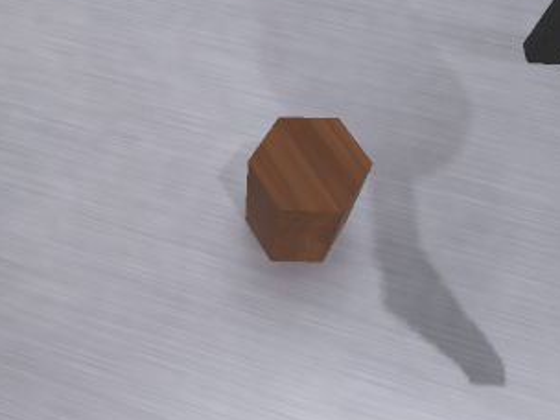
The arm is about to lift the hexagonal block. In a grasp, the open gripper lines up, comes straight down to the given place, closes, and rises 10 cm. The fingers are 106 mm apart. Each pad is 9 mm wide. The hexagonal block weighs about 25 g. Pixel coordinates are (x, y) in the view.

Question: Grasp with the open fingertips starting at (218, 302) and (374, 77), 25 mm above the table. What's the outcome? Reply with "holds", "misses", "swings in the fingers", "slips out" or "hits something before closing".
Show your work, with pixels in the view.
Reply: Way in: clear.
The fingers overlap it by 18 mm from their tips.
Width at the pads: 38 mm
Once gripped, the pads press on it head-on.
Weight: about 25 g
Center of mass: (302, 194), 2 mm horizontally from the middle of where it's gripped
The pads can hold that.
Answer: holds
